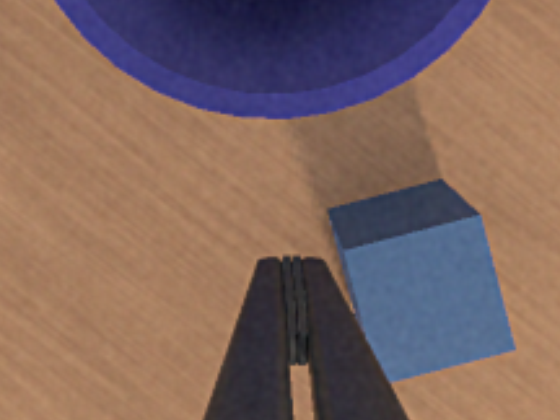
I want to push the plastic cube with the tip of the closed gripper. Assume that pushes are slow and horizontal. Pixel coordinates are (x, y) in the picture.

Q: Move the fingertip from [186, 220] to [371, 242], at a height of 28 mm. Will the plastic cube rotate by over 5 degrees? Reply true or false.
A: true
